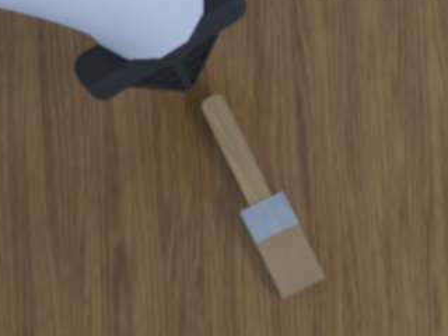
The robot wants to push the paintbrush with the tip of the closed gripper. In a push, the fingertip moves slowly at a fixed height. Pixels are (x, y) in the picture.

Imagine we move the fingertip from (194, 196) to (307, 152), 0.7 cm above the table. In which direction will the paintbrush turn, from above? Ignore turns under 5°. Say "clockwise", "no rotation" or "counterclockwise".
clockwise

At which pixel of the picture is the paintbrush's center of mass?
(263, 205)
